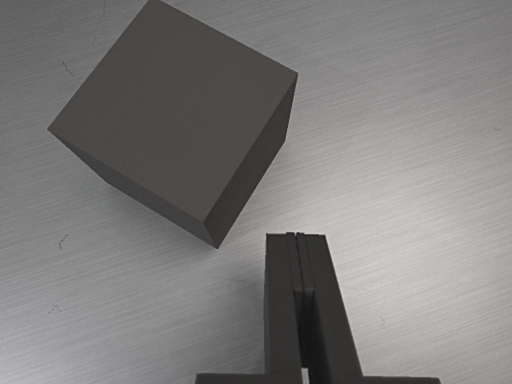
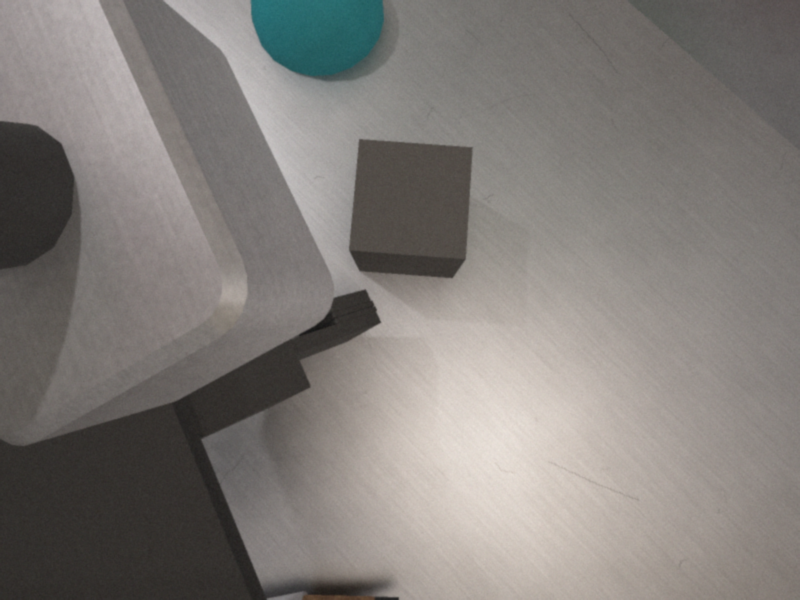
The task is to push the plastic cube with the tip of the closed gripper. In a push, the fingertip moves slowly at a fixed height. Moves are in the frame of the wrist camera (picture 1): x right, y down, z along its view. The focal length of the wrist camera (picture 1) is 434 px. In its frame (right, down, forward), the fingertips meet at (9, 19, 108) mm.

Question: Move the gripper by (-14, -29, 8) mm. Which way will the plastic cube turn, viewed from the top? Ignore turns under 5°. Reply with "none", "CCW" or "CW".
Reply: CCW
